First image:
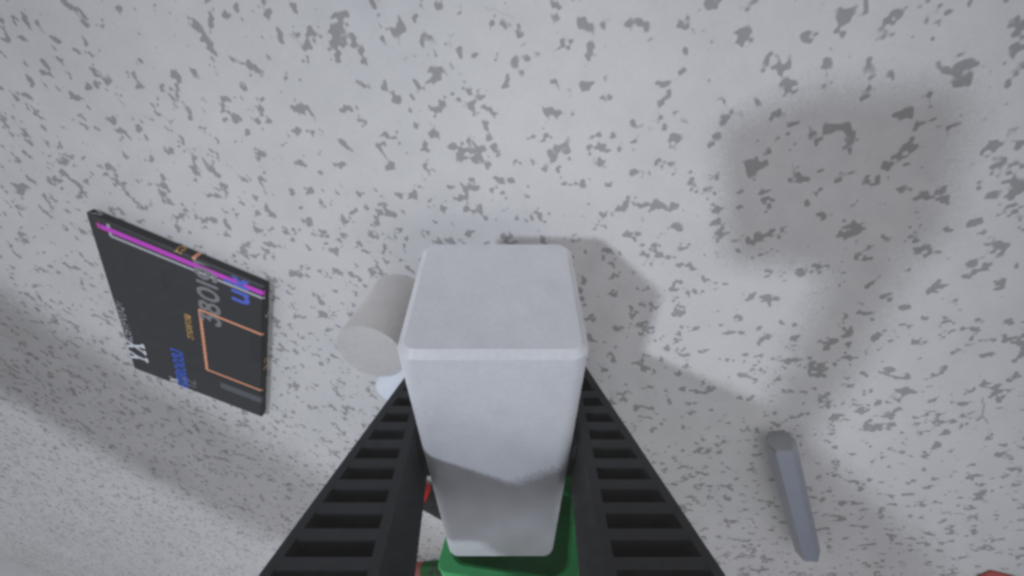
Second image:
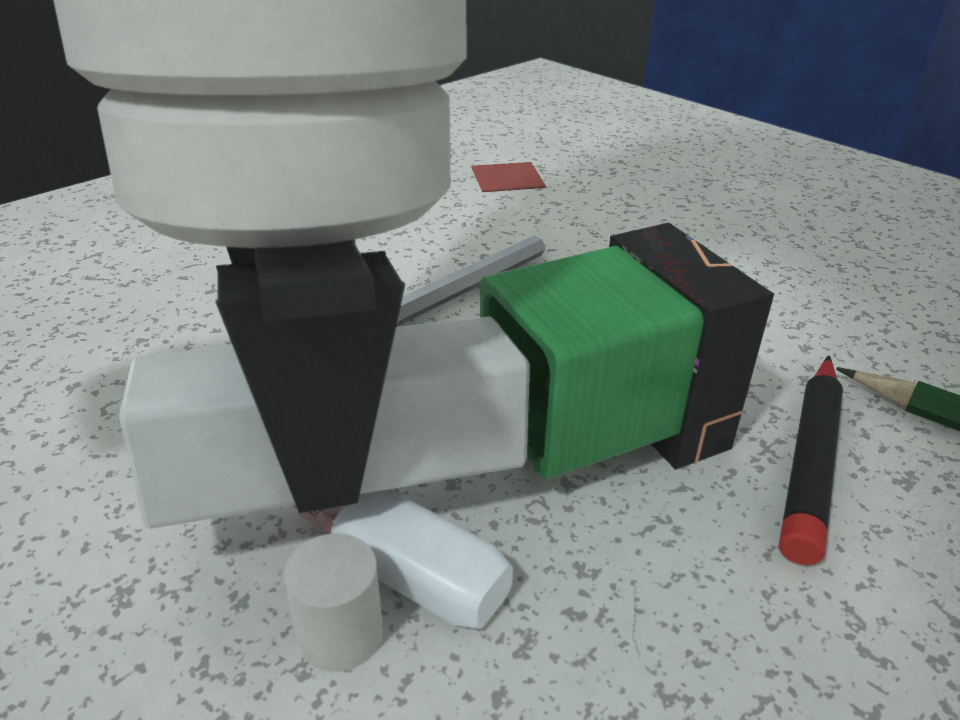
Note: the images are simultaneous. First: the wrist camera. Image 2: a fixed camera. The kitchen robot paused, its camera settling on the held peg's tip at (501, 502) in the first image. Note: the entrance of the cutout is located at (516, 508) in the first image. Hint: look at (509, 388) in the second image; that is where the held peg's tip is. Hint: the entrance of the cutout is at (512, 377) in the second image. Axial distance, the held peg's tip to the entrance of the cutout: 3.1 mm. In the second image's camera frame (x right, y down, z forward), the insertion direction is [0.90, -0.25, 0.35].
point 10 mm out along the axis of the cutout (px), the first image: (511, 491)
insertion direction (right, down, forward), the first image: [0.15, 0.80, 0.58]
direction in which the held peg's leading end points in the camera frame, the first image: [0.00, 0.76, 0.65]
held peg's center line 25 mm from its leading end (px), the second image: (413, 402)
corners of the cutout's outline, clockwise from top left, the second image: (485, 290), (549, 360), (541, 466), (483, 391)
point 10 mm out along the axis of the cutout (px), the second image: (478, 387)
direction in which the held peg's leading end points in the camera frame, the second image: [0.96, -0.12, 0.26]
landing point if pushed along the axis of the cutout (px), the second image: (520, 385)
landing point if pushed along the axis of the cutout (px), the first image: (503, 507)
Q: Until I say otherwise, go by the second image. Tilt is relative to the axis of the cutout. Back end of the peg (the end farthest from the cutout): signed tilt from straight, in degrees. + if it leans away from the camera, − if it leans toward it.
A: 5.2°
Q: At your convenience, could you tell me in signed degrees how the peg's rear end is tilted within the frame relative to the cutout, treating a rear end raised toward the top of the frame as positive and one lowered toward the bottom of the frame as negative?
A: +8.1°
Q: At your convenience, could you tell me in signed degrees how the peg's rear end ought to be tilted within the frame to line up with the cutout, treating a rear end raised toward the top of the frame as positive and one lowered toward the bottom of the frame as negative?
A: -8.1°
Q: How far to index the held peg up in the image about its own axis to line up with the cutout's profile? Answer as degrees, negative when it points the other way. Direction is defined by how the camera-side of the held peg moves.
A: -10.2
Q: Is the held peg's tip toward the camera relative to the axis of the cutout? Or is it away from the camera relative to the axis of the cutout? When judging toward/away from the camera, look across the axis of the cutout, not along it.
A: toward
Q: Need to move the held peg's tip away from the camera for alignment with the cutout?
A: yes
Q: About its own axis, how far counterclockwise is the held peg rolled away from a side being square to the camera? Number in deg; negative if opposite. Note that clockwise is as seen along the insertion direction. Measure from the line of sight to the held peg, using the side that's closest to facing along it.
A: -29.2
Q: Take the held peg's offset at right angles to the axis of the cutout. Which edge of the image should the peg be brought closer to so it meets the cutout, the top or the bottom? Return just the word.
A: top
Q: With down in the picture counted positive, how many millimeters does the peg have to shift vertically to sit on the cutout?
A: -3 mm
